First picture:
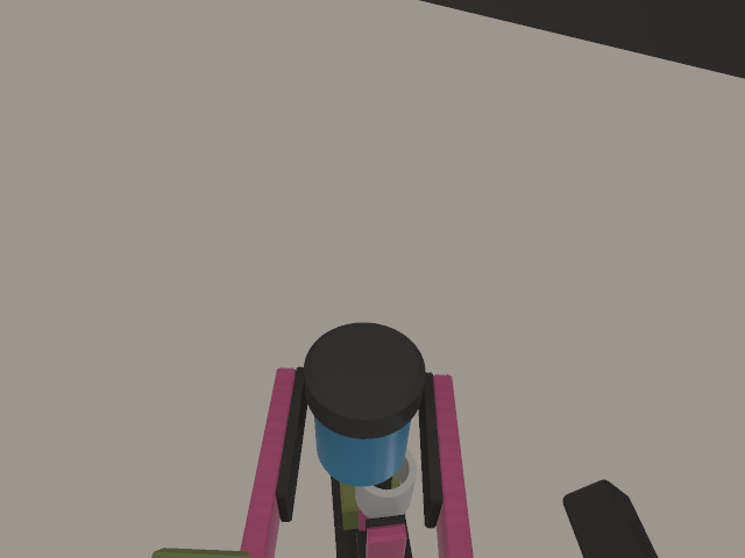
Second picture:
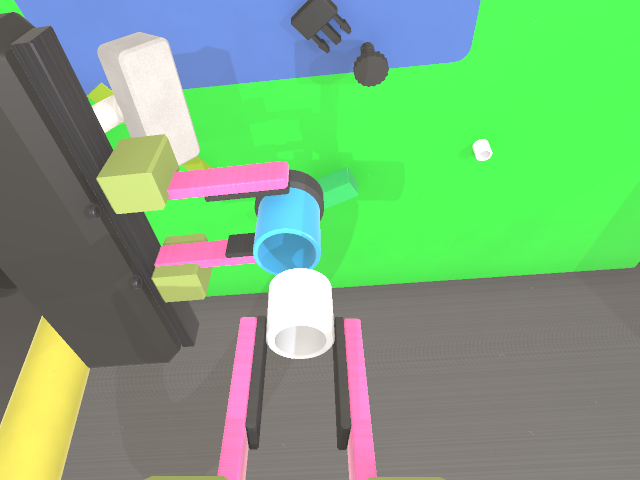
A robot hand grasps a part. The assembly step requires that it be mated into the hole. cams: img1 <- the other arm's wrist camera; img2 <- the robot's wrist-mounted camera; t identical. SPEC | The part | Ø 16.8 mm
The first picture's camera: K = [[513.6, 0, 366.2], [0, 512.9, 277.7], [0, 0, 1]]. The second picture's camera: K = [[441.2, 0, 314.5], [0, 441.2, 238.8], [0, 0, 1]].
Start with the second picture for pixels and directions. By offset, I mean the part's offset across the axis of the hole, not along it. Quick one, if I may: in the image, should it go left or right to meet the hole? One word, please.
left
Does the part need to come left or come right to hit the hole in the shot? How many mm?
Left, 4 mm
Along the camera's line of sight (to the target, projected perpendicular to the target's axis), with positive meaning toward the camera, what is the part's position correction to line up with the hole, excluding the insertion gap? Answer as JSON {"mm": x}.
{"mm": -8}
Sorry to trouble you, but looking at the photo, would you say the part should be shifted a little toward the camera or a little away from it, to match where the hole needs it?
away
